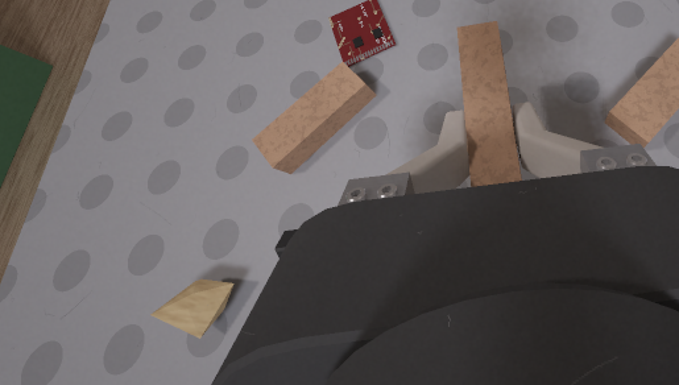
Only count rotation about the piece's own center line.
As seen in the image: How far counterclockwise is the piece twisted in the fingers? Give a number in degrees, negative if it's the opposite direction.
4
